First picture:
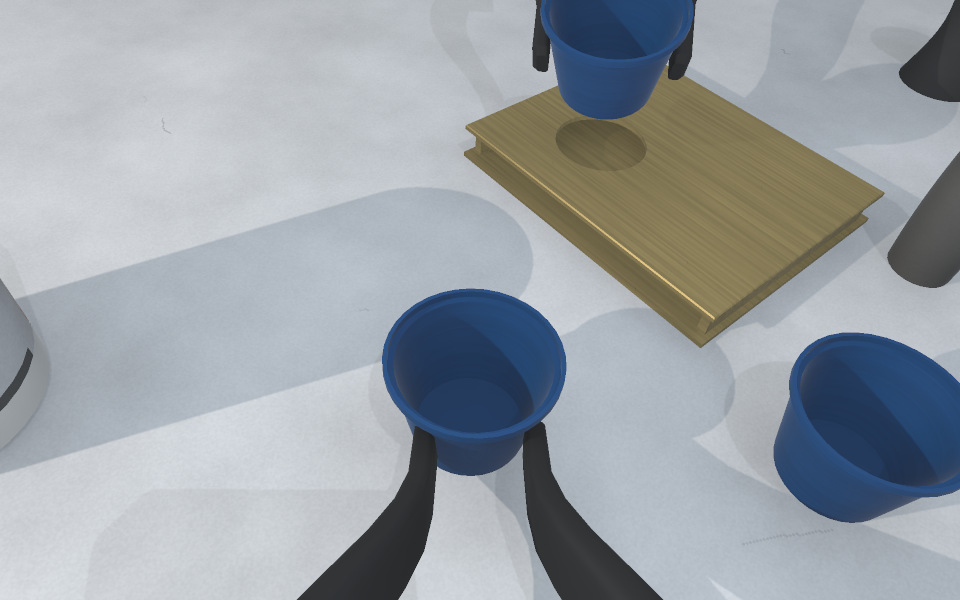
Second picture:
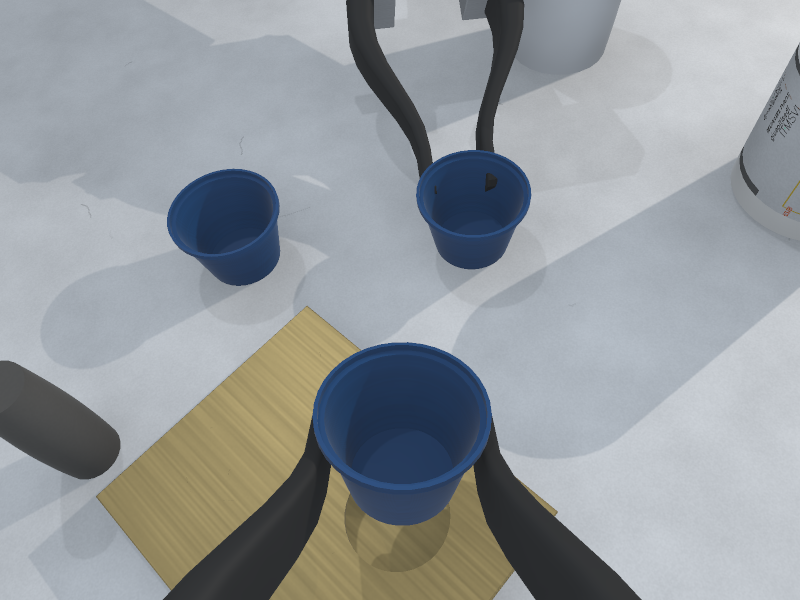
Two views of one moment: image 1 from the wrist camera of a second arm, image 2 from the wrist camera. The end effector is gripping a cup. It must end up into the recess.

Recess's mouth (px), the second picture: [397, 514]

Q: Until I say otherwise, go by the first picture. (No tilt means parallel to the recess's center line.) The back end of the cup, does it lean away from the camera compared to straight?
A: No

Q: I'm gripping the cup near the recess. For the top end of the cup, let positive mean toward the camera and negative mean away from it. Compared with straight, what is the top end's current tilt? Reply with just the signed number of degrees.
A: 15
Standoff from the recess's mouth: 25.3 mm
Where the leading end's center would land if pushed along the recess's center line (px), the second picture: [408, 497]

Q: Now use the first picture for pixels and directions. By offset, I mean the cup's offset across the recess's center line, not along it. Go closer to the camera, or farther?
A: Farther.
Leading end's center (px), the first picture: [605, 83]
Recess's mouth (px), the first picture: [601, 142]
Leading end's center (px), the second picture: [402, 473]
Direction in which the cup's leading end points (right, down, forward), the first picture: [0.05, 0.46, 0.89]

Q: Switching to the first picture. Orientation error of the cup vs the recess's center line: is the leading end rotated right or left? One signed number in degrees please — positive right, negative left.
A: 3

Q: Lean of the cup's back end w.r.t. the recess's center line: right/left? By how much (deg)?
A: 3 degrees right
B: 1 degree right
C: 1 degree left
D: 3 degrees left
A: D
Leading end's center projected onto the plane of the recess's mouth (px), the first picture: [590, 149]
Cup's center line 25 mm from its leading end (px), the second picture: [402, 418]
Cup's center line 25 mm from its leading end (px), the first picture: [614, 18]
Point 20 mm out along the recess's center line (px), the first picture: [612, 91]

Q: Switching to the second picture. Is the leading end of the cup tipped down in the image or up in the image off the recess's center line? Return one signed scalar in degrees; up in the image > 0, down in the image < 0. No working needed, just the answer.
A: -14

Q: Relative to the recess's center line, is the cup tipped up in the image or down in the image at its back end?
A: Up
